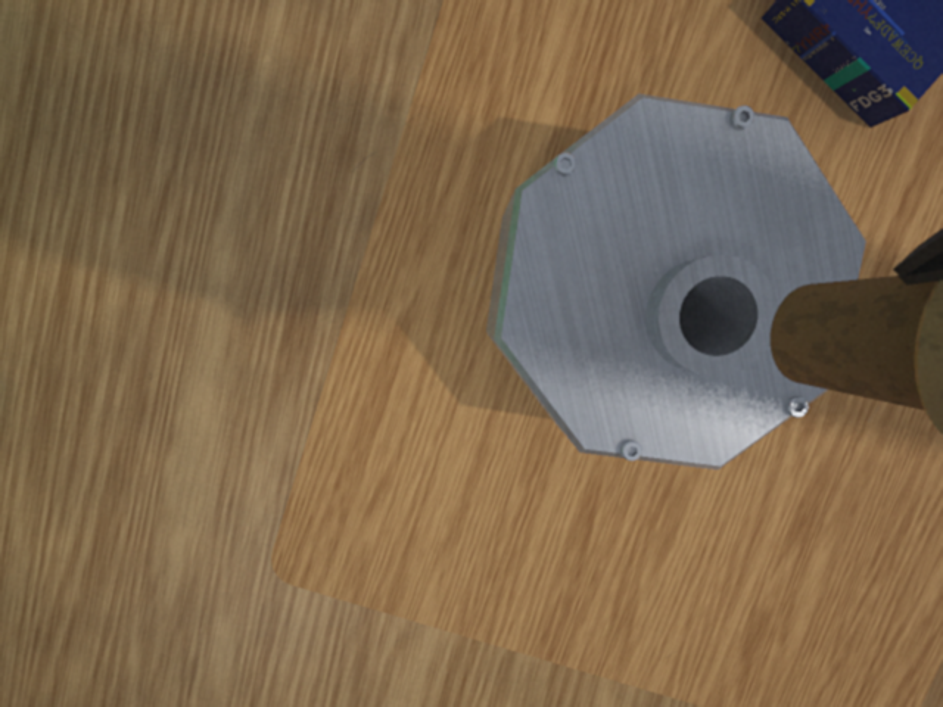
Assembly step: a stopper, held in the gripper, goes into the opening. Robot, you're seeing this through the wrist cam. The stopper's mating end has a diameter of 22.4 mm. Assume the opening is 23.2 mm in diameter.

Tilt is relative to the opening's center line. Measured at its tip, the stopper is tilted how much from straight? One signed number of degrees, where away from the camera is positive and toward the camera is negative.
-14°
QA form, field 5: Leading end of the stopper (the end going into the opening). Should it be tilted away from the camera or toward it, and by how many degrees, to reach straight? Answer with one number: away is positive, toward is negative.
14°
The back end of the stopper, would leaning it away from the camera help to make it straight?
No
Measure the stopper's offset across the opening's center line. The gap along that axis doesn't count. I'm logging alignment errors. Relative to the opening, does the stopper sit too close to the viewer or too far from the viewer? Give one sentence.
It sits too close to the viewer.
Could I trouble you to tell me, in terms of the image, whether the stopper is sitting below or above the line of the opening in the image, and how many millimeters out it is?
Below, 3.1 mm
